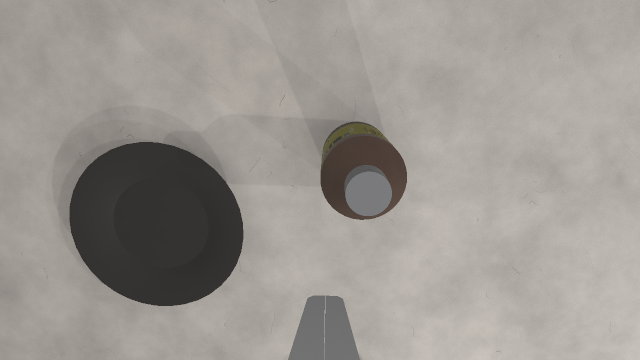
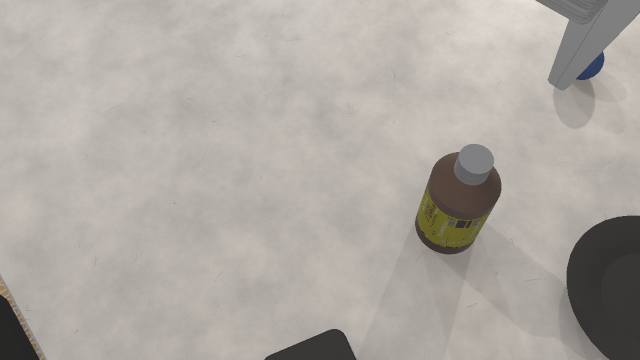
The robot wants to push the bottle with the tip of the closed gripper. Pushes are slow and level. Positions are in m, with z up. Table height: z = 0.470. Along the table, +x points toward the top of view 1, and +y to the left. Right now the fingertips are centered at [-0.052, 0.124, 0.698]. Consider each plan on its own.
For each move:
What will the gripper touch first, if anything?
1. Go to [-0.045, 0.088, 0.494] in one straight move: The bottle
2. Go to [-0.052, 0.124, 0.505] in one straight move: The bottle
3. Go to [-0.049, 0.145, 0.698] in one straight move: Nothing
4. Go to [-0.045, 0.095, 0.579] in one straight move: The bottle
